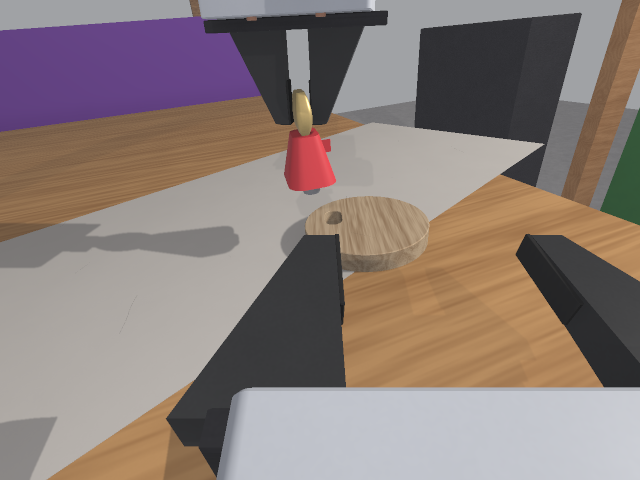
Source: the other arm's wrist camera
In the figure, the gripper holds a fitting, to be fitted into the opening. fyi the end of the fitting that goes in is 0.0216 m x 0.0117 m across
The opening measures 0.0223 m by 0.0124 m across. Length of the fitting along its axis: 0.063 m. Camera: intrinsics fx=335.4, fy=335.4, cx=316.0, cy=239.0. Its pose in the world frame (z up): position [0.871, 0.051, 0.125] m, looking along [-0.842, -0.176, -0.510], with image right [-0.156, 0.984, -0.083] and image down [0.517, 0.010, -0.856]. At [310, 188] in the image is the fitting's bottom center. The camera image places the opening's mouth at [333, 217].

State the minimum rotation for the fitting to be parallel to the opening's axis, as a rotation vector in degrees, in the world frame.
[-1, -2, 0]
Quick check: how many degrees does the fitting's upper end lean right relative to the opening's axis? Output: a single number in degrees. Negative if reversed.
-1
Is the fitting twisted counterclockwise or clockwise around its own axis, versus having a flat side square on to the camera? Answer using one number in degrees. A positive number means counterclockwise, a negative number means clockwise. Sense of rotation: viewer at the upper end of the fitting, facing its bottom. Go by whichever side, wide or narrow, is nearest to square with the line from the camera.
8
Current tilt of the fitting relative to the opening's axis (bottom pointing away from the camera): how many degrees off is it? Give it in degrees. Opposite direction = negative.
2
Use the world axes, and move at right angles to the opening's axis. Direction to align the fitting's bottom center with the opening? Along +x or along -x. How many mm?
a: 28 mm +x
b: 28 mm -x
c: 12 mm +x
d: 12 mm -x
d
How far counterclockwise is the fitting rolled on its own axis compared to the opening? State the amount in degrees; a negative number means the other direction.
12
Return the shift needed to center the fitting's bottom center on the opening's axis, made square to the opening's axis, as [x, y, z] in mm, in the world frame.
[-12.0, 12.8, 0.0]
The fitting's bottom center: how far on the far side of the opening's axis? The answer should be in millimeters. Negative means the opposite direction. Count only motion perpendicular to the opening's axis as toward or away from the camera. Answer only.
-10
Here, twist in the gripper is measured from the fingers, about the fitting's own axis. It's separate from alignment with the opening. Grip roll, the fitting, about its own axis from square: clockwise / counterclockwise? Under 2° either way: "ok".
Counterclockwise
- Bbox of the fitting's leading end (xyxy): [301, 182, 319, 194]
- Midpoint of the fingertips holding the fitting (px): [302, 123]
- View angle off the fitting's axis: 66°
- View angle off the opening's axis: 63°
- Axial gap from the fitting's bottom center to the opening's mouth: 29 mm
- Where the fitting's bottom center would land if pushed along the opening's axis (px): [314, 224]
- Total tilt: 2°
